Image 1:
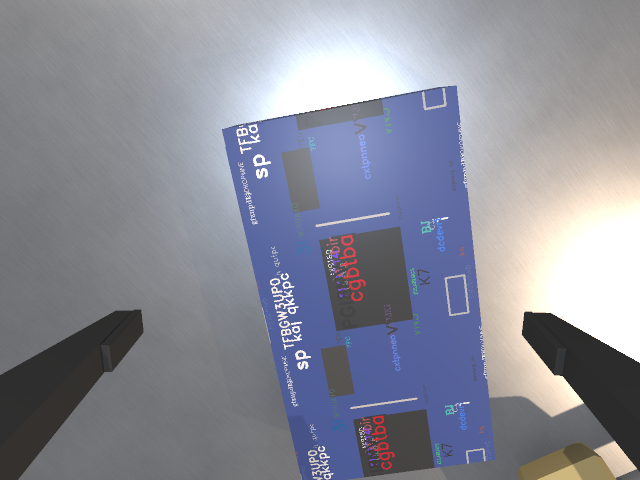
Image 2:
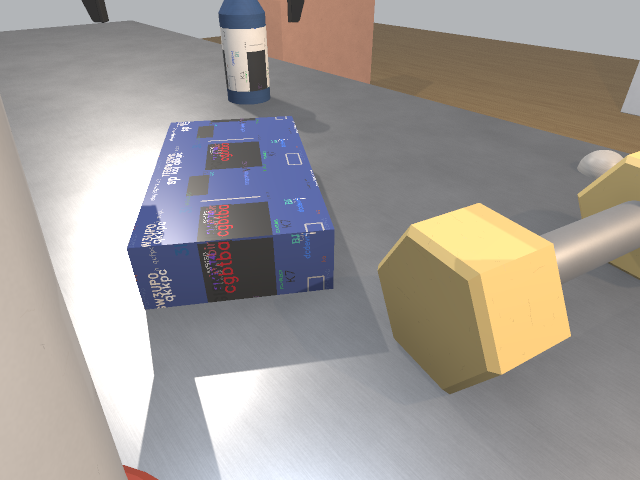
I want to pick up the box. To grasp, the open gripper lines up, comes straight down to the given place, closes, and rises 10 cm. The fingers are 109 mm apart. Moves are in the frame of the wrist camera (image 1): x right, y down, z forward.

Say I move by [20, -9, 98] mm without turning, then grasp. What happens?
It's held firmly, and lifts cleanly.

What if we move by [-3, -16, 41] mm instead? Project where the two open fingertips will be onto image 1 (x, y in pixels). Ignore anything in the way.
[173, 258] and [468, 259]

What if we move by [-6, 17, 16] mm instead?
[142, 366] and [482, 368]

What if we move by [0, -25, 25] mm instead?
[167, 236] and [491, 236]
